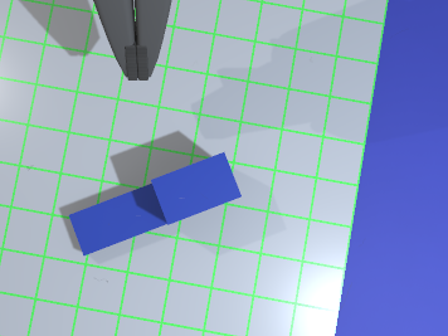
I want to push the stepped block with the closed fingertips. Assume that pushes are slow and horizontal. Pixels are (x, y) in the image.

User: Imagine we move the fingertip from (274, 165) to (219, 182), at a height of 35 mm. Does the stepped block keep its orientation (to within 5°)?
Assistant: Yes.
